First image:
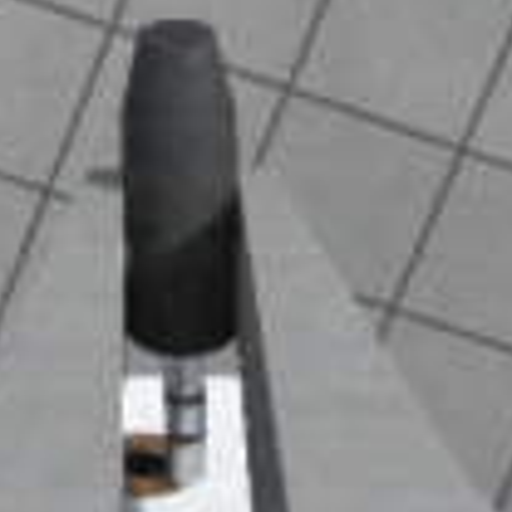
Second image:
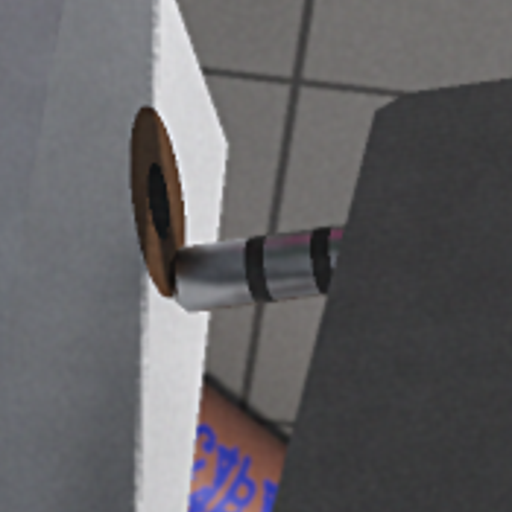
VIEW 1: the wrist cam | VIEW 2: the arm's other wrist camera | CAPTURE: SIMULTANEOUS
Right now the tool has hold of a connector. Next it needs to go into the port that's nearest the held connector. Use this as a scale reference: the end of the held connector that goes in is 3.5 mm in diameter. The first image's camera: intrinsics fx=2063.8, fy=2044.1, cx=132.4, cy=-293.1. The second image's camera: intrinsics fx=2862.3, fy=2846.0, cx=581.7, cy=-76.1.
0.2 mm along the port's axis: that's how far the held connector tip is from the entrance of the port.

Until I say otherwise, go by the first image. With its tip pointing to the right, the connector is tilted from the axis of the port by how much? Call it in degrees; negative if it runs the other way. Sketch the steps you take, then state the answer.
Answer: Tip at (186, 478)
30 mm back along its center line: (178, 148)
If it were straight, that would be at (188, 144)
The difference has a component of 9.2 px to the left
At about 12.45 px/mm, that's 9.2 / 12.45 = 0.7 mm
Its tail end leans asin(0.7 / 30) = 1° that way, so its tip points to the right
Final answer: 1
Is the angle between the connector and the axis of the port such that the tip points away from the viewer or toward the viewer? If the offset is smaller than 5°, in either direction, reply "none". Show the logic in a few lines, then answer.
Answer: If it were straight, the connector would be seen about 58° from end-on
It's seen about 56° from end-on
Its tail end leans 58 - 56 = 2° toward the viewer, so its tip points away from the viewer
Final answer: none
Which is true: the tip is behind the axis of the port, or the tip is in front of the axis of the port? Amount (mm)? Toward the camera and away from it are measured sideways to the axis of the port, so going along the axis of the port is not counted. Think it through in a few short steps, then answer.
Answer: The first image: tip at (186, 478), port at (142, 464)
The second image: tip at (176, 281), port at (158, 201)
Let g be the gap along the axis, d the offset away from the first image's camera, and s the offset to the right in the first image
s ≈ 3.7 mm
In the first image it looks -1.1 mm out along the axis: 0.85 g + 0.53 d - 0.01 s = -1.1
In the second image it looks 4.2 mm across the axis (down is positive): -0.68 d + 0.73 s = 4.2
Solving: g = 0.1 mm, d = -2.2 mm
Final answer: 2.2 mm in front
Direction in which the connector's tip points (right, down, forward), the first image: [0.03, 0.97, 0.23]
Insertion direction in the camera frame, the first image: [0.00, 0.98, 0.20]
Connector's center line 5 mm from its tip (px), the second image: (269, 268)
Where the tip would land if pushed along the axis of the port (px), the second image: (172, 281)
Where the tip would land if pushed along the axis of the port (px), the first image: (186, 480)
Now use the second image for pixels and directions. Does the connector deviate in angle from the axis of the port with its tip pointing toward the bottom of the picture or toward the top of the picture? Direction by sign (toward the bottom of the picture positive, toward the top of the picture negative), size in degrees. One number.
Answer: 0
